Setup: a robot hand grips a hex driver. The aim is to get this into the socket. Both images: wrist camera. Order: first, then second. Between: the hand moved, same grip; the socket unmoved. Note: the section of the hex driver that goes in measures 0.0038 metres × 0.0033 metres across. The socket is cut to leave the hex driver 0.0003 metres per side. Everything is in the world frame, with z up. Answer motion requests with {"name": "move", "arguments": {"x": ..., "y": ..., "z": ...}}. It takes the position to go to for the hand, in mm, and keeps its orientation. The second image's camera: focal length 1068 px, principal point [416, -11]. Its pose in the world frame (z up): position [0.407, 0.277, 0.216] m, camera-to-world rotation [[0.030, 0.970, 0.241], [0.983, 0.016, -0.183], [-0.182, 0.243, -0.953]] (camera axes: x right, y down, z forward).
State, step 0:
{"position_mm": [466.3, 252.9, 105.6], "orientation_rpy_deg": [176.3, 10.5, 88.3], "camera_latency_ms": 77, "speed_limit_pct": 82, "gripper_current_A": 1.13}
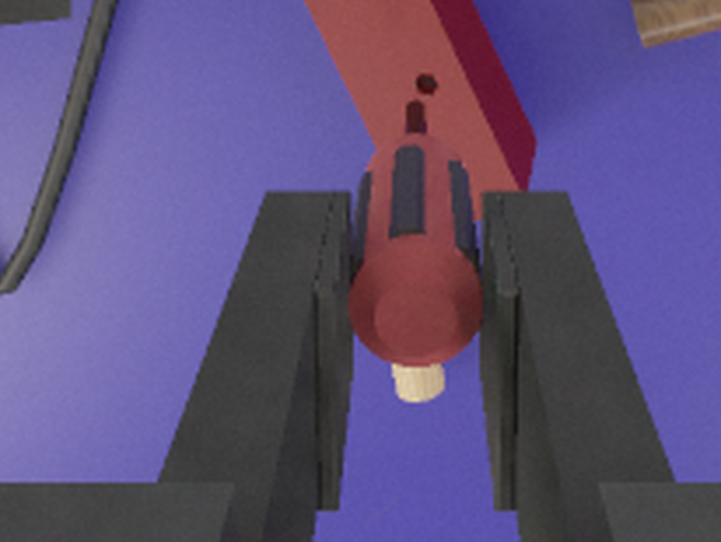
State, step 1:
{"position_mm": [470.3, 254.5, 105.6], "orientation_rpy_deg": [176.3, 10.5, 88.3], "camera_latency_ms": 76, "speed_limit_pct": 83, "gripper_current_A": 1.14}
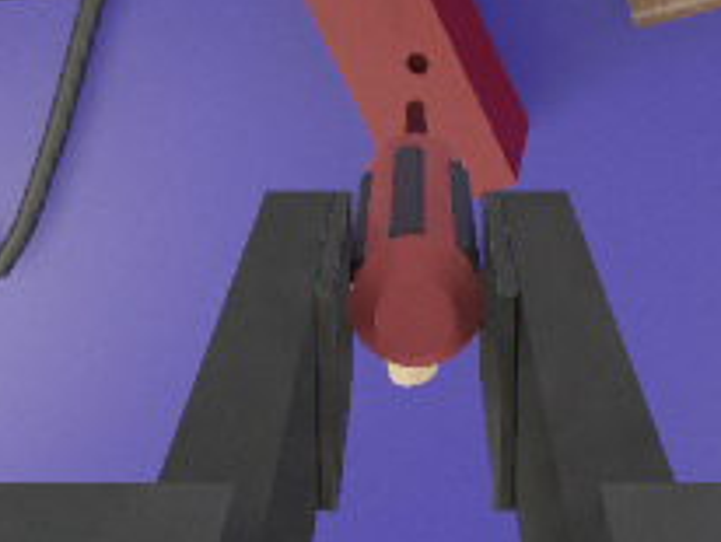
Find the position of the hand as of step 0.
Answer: [466.3, 252.9, 105.6]
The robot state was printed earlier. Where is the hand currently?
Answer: [470.3, 254.5, 105.6]
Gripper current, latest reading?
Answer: 1.14 A
